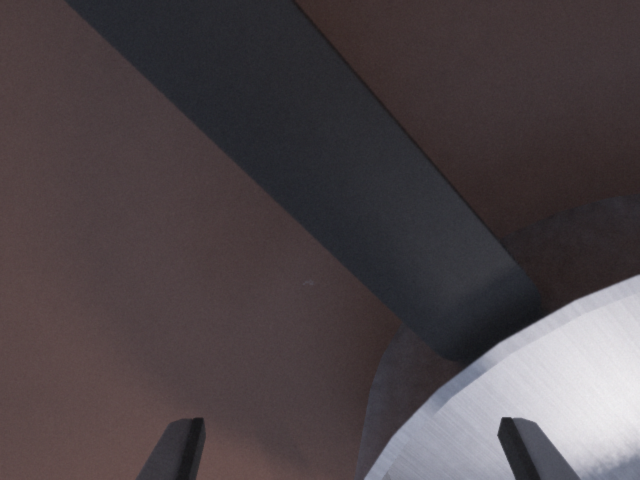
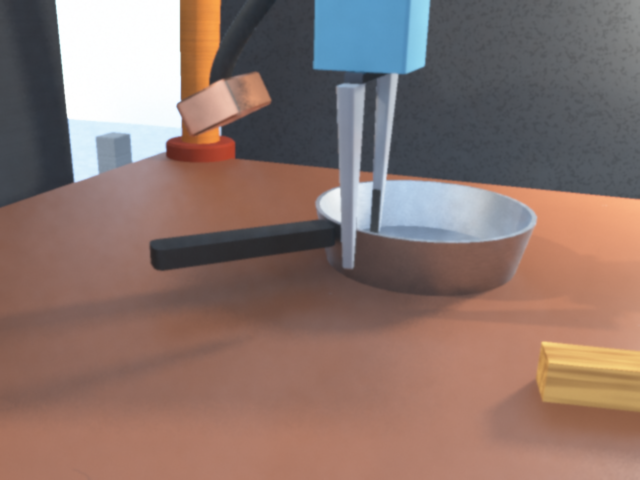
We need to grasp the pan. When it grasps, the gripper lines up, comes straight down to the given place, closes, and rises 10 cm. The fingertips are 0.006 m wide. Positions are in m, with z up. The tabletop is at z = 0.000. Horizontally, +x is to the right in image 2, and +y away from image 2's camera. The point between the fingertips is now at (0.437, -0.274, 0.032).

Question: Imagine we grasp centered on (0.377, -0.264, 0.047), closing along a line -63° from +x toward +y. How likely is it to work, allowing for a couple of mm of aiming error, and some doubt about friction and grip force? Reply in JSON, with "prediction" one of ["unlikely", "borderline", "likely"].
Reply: {"prediction": "unlikely"}
